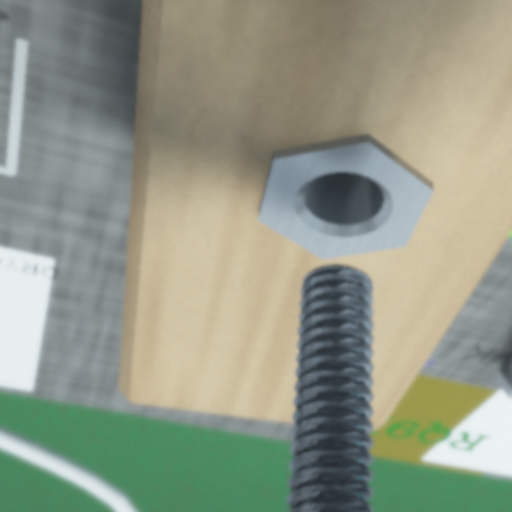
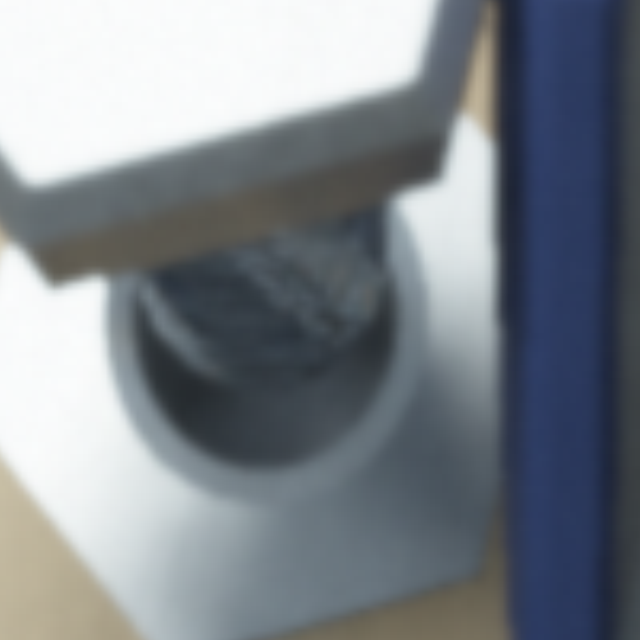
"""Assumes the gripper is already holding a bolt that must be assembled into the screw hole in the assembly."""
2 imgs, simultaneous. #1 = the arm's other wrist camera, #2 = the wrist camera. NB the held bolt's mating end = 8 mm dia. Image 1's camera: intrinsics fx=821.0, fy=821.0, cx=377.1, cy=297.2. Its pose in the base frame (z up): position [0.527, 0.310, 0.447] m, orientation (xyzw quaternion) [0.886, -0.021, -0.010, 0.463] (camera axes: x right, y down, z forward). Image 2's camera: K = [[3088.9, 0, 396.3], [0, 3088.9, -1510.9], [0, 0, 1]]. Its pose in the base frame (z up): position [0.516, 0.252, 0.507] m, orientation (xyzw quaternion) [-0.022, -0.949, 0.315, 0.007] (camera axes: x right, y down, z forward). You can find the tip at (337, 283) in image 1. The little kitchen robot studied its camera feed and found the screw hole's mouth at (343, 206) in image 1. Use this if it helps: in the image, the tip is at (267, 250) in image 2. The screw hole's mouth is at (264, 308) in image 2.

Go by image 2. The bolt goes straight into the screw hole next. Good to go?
Yes. It's lined up and straight, so guide it straight in.
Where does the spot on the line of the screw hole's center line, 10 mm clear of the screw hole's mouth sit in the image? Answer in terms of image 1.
(341, 275)
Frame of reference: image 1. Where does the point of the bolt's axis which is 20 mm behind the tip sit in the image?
(331, 454)
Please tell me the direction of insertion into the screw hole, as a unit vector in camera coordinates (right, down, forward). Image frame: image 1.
[0.00, -0.82, 0.57]
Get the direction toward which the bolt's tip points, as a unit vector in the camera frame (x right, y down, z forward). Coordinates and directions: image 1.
[0.00, -0.82, 0.57]
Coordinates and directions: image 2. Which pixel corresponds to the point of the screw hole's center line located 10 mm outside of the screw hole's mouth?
(253, 268)
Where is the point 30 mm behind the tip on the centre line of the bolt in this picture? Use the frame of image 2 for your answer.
(225, 73)
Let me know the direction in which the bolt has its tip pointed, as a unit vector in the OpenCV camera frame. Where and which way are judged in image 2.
[0.00, 0.60, 0.80]
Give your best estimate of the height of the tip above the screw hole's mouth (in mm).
11 mm
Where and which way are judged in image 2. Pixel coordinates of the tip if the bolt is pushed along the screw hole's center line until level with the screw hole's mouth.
(278, 293)
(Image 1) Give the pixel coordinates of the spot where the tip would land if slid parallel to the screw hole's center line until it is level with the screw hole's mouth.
(339, 208)
